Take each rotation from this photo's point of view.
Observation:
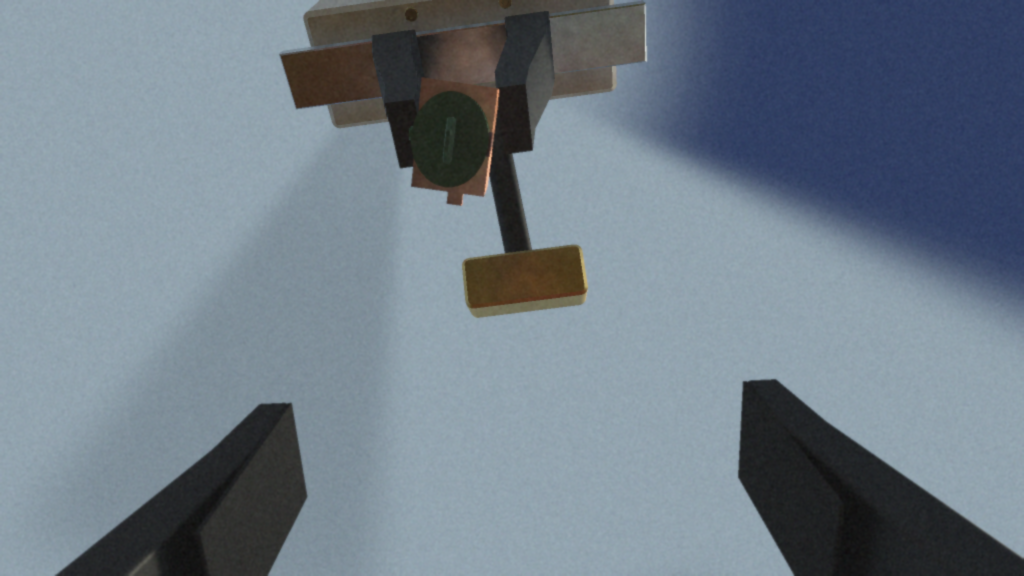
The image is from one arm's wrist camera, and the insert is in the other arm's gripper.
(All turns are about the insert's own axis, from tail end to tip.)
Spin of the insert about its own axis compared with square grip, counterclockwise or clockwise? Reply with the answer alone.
clockwise
